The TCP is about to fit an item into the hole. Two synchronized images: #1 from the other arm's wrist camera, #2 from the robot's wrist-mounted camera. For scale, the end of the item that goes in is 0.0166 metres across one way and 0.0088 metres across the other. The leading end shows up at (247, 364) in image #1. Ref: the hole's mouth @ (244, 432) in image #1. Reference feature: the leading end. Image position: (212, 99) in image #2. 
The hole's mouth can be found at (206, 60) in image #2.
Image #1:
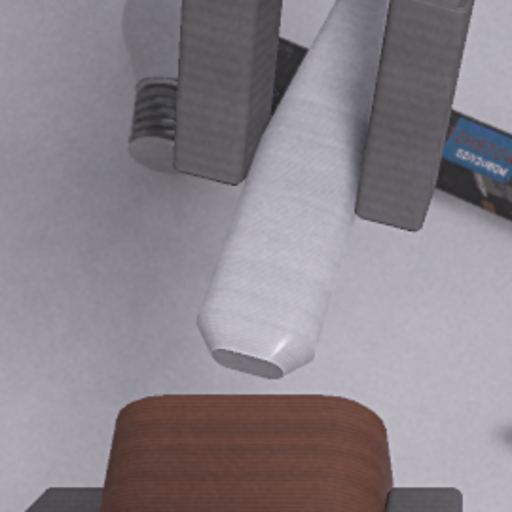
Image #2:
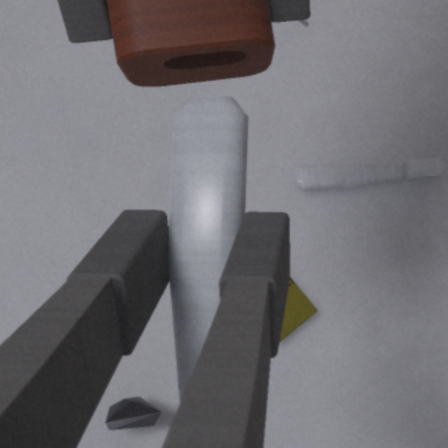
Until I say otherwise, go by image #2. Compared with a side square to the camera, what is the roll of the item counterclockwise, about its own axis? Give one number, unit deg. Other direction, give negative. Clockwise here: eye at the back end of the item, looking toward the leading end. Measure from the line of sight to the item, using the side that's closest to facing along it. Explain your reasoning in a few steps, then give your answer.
Across its leading end, its midline runs from (190, 99) to (234, 99)
Square to the camera, that would run from (190, 97) to (234, 100)
So it's rolled about 15° counterclockwise
Answer: +15

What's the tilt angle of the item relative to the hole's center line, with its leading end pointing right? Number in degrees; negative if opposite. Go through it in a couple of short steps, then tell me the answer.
Leading end at (212, 99)
50 mm back along its center line: (203, 323)
If it were straight, that would be at (247, 318)
The difference has a component of 44.3 px left
At about 4.63 px/mm, that's 44.3 / 4.63 = 9.6 mm
Its back end leans asin(9.6 / 50) = 11° that way, so its leading end points right
Answer: +11

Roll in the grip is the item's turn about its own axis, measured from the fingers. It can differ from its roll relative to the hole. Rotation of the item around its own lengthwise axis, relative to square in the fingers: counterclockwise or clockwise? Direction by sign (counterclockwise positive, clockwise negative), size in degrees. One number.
+3

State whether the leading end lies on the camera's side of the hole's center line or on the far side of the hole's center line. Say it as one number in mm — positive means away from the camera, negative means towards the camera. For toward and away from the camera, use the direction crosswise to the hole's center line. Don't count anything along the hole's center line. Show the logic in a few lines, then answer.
Image #2: leading end at (212, 99), hole at (206, 60)
Image #1: leading end at (247, 364), hole at (244, 432)
Let g be the gap along the axis, d the offset away from image #2's camera, and s the offset to the right in image #2
s ≈ 0.1 mm
In image #2 it looks 8.5 mm out along the axis: 0.96 g + 0.27 d = 8.5
In image #1 it looks 9.2 mm out along the axis: 0.85 g - 0.51 d - 0.13 s = 9.2
Solving: g = 9.5 mm, d = -2.3 mm
Answer: -2.3

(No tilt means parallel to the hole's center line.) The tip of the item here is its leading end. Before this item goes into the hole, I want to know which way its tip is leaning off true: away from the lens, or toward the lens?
Away from the lens

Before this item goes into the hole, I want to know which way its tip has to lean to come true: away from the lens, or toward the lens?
Toward the lens

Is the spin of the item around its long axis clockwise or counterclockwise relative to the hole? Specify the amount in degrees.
Counterclockwise, 12 deg

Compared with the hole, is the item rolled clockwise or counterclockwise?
Counterclockwise
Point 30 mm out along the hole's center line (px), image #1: (265, 260)
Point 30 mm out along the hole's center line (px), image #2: (226, 189)
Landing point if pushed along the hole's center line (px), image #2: (205, 57)
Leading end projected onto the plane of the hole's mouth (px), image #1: (240, 423)

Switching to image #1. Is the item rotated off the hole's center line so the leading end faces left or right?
Left

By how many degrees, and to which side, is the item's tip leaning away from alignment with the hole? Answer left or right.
9 degrees, left

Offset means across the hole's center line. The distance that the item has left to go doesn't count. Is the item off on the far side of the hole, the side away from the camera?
No

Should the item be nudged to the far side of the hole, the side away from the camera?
Yes

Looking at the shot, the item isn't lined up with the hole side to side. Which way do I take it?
Right

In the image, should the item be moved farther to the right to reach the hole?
Yes
